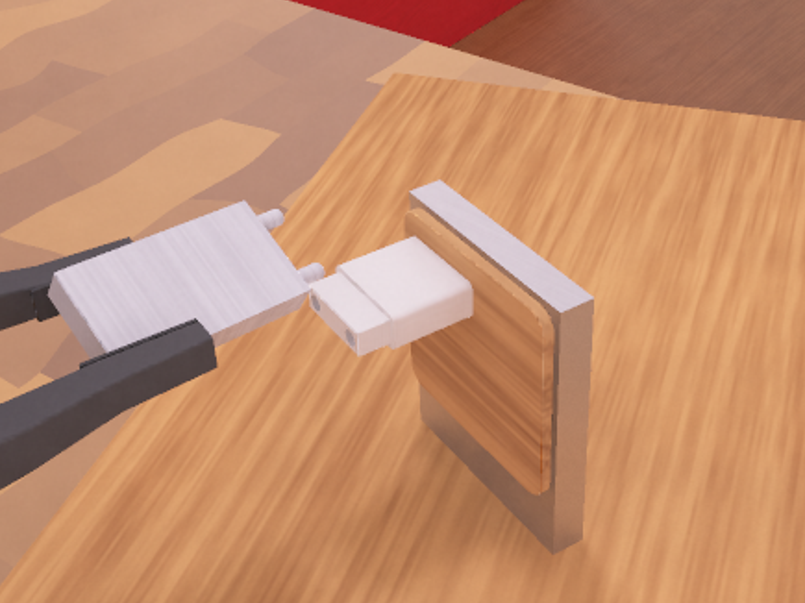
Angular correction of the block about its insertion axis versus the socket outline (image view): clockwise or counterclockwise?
counterclockwise
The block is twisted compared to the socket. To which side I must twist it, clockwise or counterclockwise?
Counterclockwise
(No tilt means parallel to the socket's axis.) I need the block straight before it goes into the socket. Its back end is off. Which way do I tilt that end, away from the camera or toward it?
Away from the camera.
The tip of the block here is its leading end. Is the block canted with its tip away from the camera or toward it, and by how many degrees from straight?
Tip away from the camera, 14.1°
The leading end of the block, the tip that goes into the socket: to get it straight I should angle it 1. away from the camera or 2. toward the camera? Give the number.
2
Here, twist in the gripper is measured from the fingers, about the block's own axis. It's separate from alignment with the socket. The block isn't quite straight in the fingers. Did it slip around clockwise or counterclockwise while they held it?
It slipped around clockwise, 27.9 degrees.
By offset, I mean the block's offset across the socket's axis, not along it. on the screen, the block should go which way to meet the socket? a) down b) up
a
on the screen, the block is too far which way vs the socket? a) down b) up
b
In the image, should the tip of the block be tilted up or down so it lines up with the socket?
down
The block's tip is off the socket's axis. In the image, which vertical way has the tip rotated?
Up
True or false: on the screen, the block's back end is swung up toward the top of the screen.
False
